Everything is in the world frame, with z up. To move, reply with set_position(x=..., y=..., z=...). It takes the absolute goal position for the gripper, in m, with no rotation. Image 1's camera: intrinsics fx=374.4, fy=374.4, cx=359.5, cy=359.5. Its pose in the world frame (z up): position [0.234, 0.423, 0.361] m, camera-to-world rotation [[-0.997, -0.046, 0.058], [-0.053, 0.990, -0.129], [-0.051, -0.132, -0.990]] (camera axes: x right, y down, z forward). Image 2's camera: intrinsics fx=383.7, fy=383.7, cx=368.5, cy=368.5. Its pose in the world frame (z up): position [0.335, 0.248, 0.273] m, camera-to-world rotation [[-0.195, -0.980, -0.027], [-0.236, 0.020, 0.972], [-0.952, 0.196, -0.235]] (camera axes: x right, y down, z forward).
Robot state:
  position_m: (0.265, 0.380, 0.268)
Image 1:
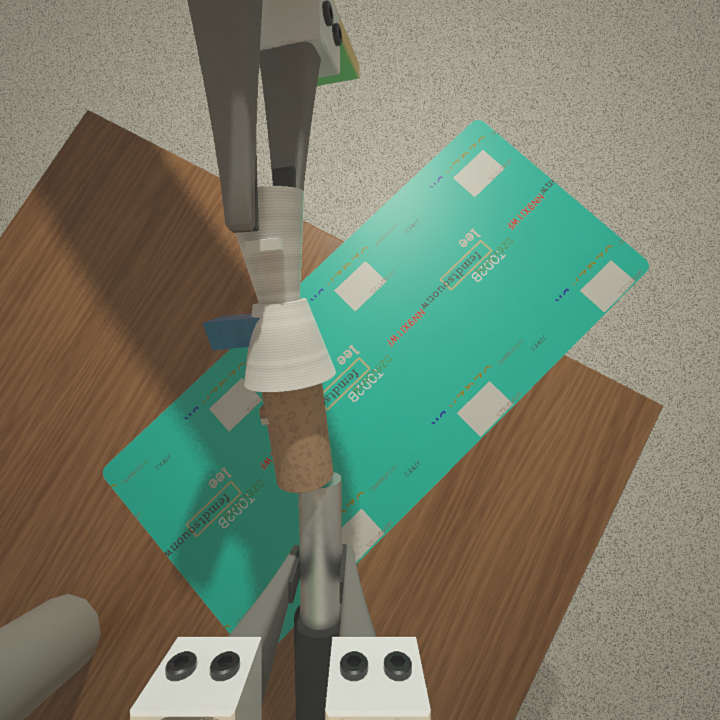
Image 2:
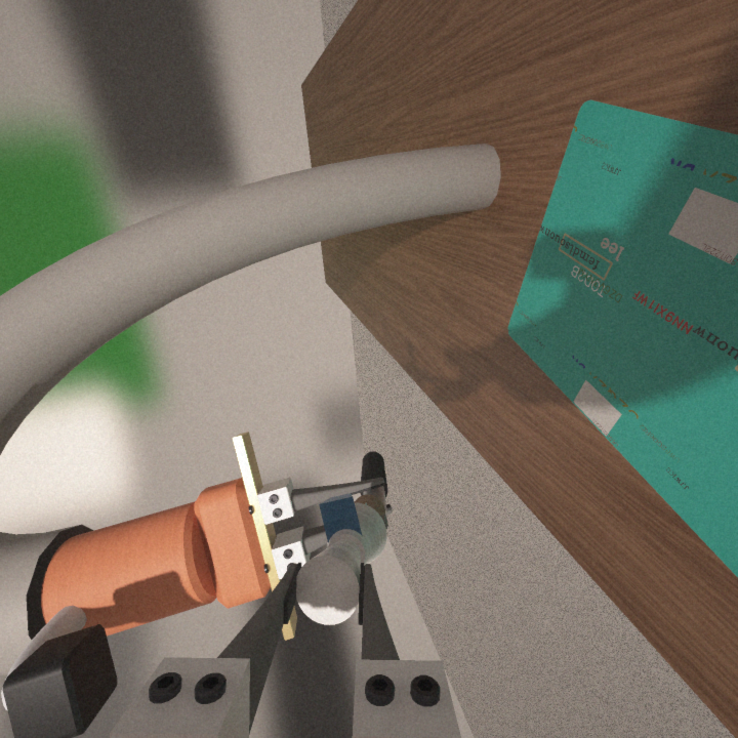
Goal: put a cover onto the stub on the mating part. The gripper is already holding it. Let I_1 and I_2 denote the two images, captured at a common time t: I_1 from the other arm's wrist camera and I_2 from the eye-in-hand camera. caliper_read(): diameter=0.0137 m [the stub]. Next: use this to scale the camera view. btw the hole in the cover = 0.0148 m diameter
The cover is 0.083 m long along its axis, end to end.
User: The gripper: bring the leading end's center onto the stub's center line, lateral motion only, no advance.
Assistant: set_position(x=0.261, y=0.379, z=0.266)
